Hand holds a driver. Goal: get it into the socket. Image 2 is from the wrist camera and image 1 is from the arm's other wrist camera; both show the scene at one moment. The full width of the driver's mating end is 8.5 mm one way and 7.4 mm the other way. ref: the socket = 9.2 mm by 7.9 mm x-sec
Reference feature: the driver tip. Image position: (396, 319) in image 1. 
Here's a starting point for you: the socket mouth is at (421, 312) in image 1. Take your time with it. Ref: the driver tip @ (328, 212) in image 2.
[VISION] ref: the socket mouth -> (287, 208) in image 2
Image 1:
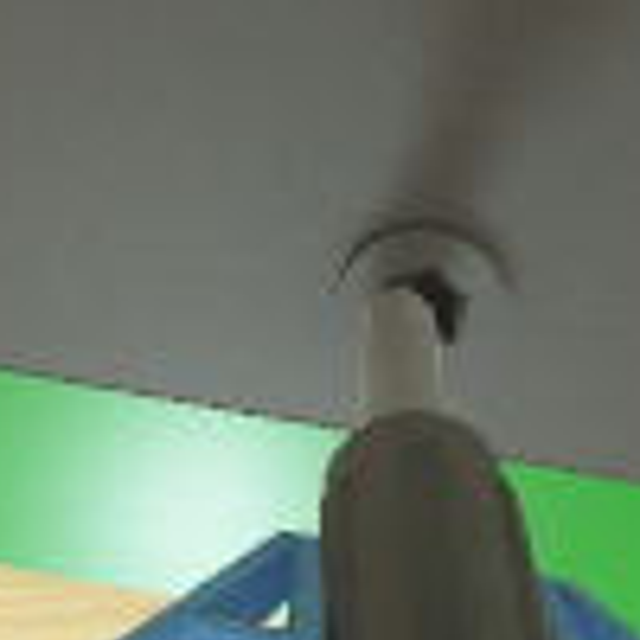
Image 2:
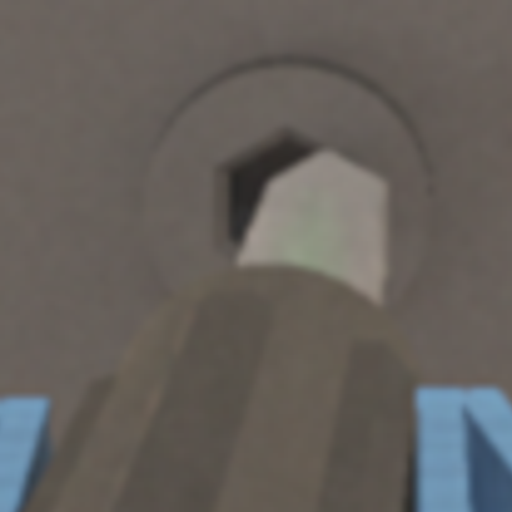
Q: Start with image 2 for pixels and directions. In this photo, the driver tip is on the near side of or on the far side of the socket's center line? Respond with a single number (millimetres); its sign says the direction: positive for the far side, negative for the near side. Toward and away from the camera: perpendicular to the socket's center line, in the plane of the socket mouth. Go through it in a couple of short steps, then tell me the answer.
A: Image 2: leading end at (328, 212), socket at (287, 208)
Image 1: leading end at (396, 319), socket at (421, 312)
Let g be the gap along the axis, d the offset away from image 2's camera, and s the offset to the right in image 2
s ≈ 2.6 mm
In image 2 it looks -0.1 mm out along the axis: 0.26 g + 0.96 d - 0.03 s = -0.1
In image 1 it looks 0.7 mm out along the axis: 0.37 g - 0.87 d - 0.32 s = 0.7
Solving: g = 2.5 mm, d = -0.7 mm
Answer: -0.7
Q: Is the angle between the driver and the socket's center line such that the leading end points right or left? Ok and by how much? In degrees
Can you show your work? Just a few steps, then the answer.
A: Leading end at (328, 212)
30 mm back along its center line: (285, 366)
If it were straight, that would be at (313, 367)
The difference has a component of 28.2 px left
At about 19.24 px/mm, that's 28.2 / 19.24 = 1.5 mm
Its back end leans asin(1.5 / 30) = 3° that way, so its leading end points right
Answer: Right, 3°
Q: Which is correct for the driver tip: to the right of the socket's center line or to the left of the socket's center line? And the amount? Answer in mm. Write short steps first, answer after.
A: Leading end at (328, 212), socket at (287, 208)
Gap along the axis ≈ 2.5 mm
Pushed straight in, it lands at (329, 202)
Its miss has a component of 40.2 px right
Scale that way ≈ 15.24 px/mm
Offset = 40.2 / 15.24 = 2.6 mm
Answer: Right, 2.6 mm
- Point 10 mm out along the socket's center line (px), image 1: (422, 348)
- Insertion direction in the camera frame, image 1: [0.05, -0.32, 0.95]
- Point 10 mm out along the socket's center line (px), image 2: (280, 251)
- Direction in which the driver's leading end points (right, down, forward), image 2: [0.03, -0.03, 1.00]
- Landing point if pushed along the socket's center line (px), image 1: (396, 311)
